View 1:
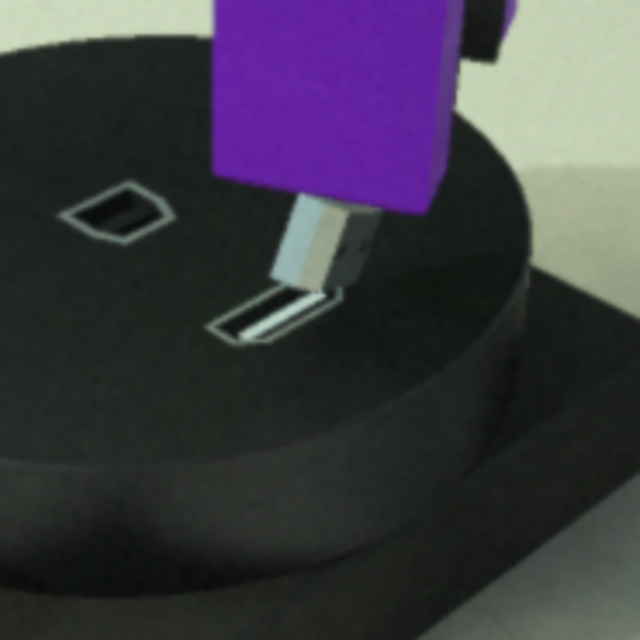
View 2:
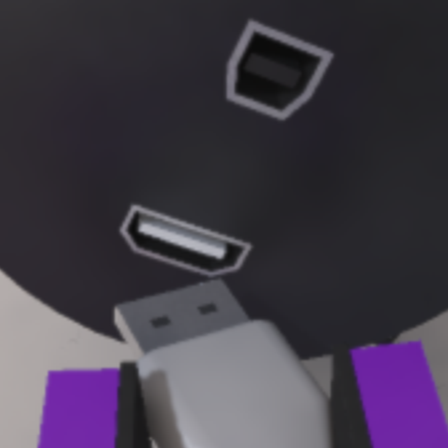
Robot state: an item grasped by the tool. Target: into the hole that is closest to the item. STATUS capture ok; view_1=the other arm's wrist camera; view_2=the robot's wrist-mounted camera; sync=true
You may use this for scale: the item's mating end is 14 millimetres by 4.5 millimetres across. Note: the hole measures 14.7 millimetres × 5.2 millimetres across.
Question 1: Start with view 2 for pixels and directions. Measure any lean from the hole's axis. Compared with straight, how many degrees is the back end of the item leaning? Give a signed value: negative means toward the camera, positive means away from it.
+12°

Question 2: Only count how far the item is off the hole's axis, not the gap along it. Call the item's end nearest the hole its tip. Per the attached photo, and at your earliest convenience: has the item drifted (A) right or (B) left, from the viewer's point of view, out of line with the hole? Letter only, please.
B

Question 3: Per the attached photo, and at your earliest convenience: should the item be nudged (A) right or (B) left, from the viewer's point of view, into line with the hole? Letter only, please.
A

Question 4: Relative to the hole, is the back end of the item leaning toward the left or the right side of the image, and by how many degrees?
Toward the right side, 24 degrees

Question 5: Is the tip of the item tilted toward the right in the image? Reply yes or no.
no

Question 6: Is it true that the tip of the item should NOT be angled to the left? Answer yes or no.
yes

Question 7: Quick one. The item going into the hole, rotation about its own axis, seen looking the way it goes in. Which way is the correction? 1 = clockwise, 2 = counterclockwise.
1

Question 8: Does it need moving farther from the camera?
No.
